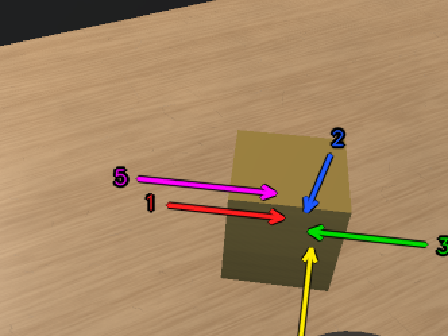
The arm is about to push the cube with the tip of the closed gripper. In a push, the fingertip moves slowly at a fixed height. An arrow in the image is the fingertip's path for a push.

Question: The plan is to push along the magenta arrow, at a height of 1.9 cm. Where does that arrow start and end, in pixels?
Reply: From (138, 178) to (274, 193)

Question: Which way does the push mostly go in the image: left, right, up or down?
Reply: right

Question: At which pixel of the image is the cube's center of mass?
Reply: (282, 209)

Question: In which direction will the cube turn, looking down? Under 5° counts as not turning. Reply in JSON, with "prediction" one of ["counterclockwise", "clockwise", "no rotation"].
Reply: {"prediction": "clockwise"}
